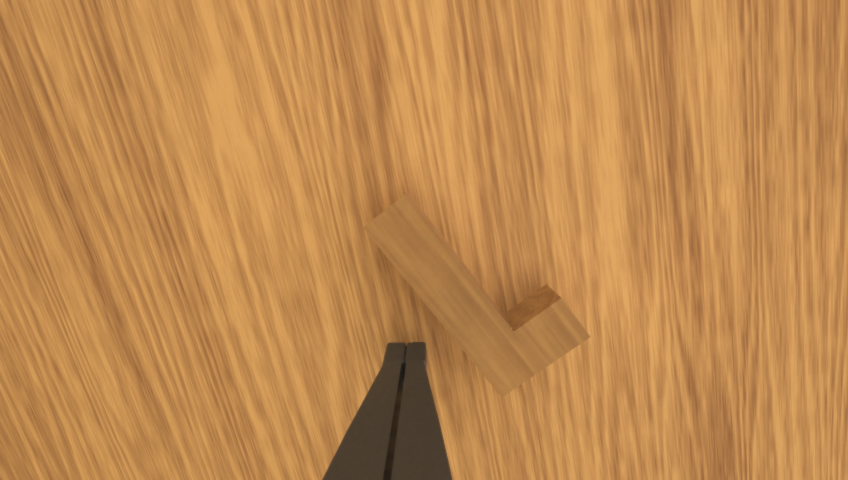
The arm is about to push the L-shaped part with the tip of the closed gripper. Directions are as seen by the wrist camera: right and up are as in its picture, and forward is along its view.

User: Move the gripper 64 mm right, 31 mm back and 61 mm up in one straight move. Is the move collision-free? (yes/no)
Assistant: no

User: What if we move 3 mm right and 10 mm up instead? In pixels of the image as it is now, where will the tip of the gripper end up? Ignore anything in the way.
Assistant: [413, 333]
